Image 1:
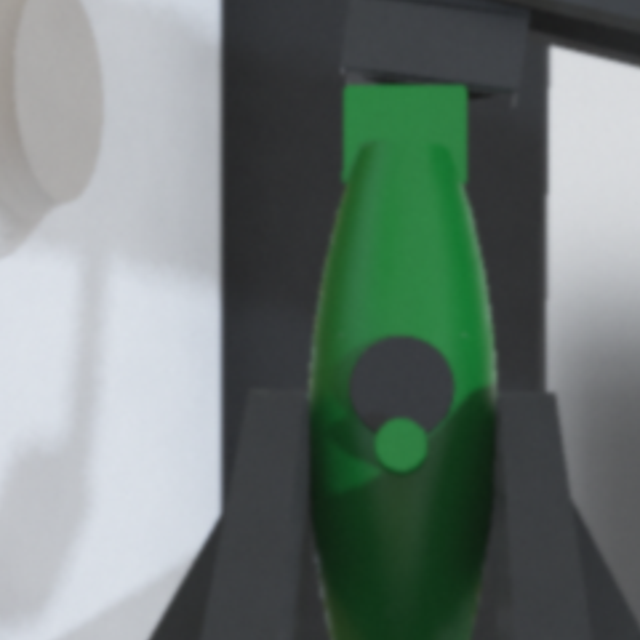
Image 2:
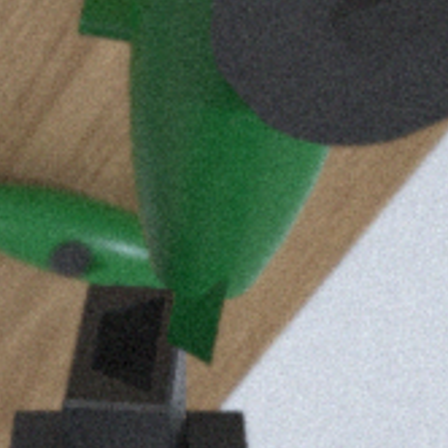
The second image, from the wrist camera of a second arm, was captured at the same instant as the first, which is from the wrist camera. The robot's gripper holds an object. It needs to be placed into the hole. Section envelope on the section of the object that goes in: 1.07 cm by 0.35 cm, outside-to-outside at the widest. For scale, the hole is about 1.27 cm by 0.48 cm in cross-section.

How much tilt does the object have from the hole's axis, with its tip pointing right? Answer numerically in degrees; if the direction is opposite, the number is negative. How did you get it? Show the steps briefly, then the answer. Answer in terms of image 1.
Tip at (405,91)
30 mm back along its center line: (402,428)
If it were straight, that would be at (355,427)
The difference has a component of 45.9 px right
At about 11.43 px/mm, that's 45.9 / 11.43 = 4.0 mm
Its tail end leans asin(4.0 / 30) = 8° that way, so its tip points left
Final answer: -8
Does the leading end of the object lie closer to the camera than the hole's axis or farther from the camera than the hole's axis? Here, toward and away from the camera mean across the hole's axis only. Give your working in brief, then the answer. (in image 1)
Image 1: tip at (405,91), hole at (429,90)
Image 2: tip at (193,317), hole at (126,341)
Let g be the gap along the axis, d the offset away from image 1's camera, and s the offset to the right in image 1
s ≈ -2.1 mm
In image 1 it looks 0.4 mm out along the axis: 0.98 g + 0.18 d = 0.4
In image 2 it looks 5.1 mm across the axis (right is positive): -0.99 d - 0.15 s = 5.1
Solving: g = 1.3 mm, d = -4.8 mm
Final answer: closer
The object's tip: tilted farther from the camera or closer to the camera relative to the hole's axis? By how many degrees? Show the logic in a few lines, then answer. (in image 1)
If it were straight, the object would be seen about 80° from end-on
It's seen about 72° from end-on
Its tail end leans 80 - 72 = 8° closer to the camera, so its tip points farther from the camera
Final answer: farther, 8°
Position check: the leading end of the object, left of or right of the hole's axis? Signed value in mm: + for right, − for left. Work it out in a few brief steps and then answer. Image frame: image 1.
Tip at (405,91), hole at (429,90)
Gap along the axis ≈ 1.3 mm
Pushed straight in, it lands at (407,76)
Its miss has a component of 22.9 px left
Scale that way ≈ 11.16 px/mm
Offset = 22.9 / 11.16 = 2.1 mm
Final answer: -2.1
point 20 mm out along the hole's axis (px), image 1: (396,308)
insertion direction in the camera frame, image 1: [0.15, -0.99, -0.02]
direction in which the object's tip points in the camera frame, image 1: [0.01, -0.99, 0.12]
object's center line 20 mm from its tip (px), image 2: (233,107)
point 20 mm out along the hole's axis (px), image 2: (124,108)
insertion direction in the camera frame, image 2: [0.00, 0.78, 0.63]
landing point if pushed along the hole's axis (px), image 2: (193,331)
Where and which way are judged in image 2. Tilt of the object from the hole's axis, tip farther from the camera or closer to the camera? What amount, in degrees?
farther, 9°
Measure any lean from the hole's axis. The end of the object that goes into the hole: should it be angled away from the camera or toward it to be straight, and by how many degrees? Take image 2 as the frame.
Toward the camera, 9°
